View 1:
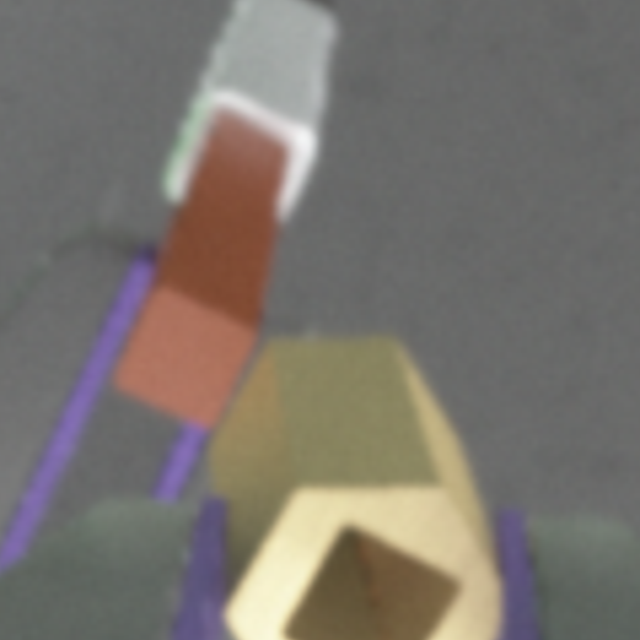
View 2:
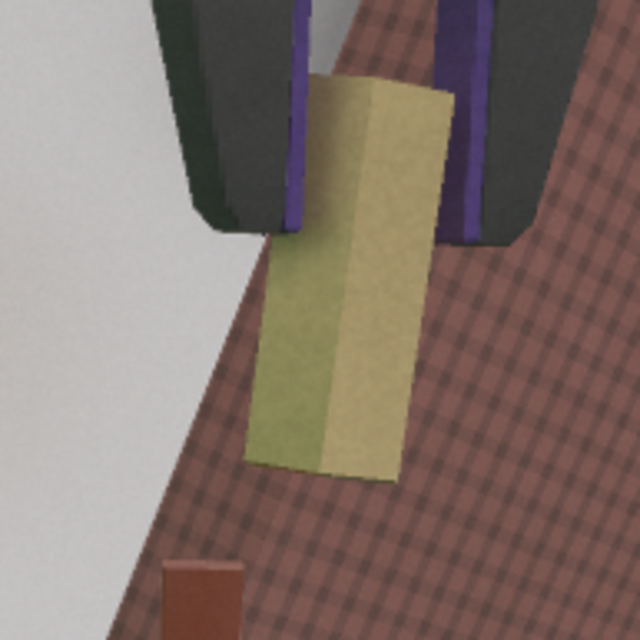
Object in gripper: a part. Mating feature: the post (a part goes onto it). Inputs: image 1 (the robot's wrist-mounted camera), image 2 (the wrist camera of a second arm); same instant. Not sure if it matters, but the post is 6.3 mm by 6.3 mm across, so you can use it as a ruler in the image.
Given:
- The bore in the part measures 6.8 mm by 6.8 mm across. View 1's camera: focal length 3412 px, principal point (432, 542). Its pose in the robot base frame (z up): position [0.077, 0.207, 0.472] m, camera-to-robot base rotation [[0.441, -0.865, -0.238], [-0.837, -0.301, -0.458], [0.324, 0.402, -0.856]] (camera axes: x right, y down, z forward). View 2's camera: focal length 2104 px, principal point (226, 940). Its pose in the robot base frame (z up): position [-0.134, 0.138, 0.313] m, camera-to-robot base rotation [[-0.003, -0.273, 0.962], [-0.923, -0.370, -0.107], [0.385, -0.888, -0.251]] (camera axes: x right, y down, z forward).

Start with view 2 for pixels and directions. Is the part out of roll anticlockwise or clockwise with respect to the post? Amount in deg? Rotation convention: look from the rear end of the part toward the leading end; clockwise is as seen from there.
Clockwise, 4 degrees
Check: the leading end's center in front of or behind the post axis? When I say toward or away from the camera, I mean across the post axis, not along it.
Behind
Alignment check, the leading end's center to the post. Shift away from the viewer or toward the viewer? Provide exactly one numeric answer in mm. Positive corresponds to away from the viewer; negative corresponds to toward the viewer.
-1.2
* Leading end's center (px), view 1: (332, 441)
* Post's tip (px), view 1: (185, 358)
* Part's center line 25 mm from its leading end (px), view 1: (366, 589)
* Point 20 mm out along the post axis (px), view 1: (161, 444)
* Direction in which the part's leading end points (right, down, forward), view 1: [-0.09, -0.31, 0.95]
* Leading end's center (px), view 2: (320, 472)
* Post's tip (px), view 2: (203, 564)
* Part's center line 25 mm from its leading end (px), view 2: (368, 132)
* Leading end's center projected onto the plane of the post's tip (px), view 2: (316, 567)
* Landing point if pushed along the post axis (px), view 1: (334, 410)
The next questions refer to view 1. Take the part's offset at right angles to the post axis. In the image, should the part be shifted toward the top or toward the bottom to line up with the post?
Toward the top
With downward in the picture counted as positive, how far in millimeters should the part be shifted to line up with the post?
-3.0 mm
